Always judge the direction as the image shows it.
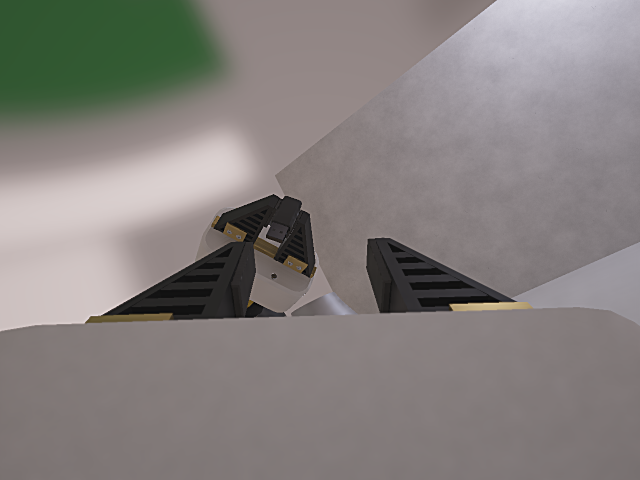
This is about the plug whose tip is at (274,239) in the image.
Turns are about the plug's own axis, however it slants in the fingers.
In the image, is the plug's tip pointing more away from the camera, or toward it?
Toward
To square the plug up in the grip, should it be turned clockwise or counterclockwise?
Clockwise
